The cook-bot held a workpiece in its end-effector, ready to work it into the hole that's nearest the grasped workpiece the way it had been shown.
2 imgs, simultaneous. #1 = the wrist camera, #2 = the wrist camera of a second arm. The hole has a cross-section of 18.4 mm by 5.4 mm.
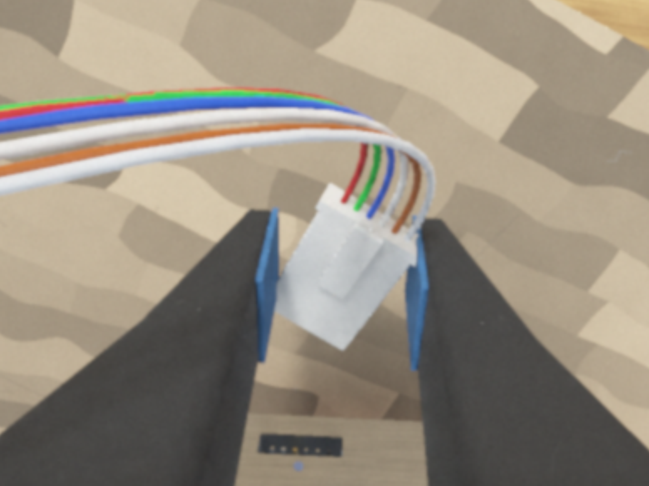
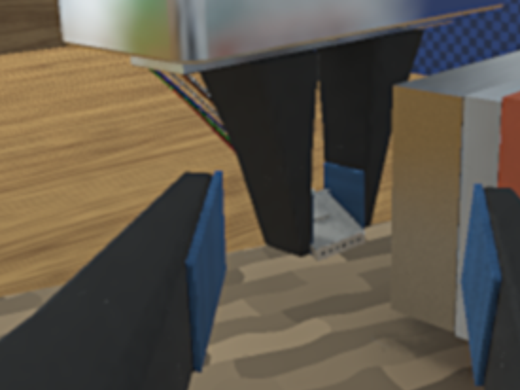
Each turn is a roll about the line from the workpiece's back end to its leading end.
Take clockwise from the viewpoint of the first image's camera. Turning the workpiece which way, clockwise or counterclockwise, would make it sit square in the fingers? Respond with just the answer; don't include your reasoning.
counterclockwise

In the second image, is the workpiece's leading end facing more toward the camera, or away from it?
toward

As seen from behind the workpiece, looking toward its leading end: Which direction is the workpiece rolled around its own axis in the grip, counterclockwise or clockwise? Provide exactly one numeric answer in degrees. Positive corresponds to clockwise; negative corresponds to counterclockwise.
16
